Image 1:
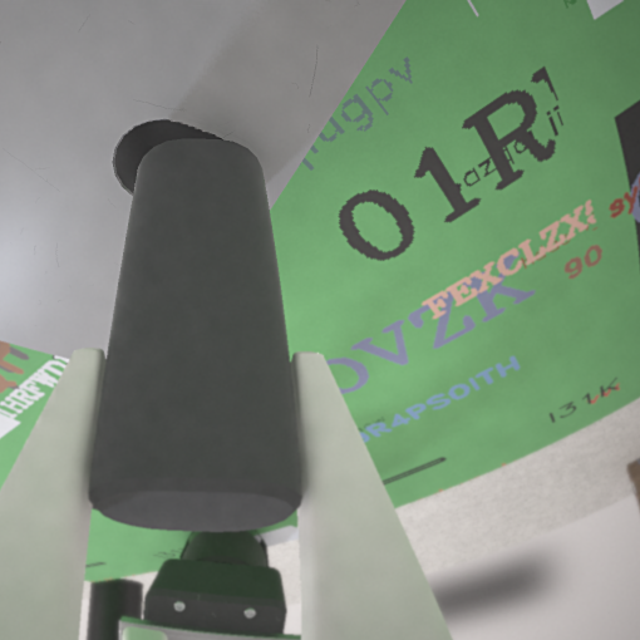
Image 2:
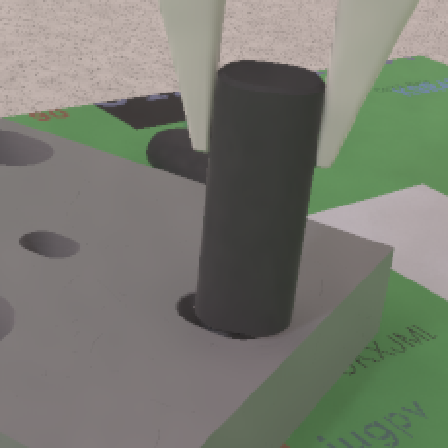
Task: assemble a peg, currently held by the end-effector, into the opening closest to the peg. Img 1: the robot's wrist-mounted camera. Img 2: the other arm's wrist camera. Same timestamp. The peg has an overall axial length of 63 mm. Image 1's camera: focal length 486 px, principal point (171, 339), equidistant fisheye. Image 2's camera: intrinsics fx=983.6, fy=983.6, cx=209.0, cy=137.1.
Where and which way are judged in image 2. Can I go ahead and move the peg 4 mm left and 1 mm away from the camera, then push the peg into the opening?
Not yet. Tilt the peg's rear end 3° away from the camera, pivoting on its tip. Twist it 23° clockwise, as seen from its rear end. Then make that move, and slide it straight in.
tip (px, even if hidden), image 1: (200, 176)
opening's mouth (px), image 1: (178, 169)
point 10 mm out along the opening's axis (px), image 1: (176, 198)
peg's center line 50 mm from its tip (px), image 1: (197, 412)
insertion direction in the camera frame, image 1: [0.04, -0.77, 0.64]
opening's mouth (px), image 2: (225, 313)
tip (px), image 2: (242, 316)
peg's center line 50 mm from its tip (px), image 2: (265, 128)
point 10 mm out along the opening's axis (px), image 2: (230, 277)
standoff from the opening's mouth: 1 mm
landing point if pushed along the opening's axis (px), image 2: (242, 318)
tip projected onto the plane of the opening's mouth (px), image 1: (200, 174)
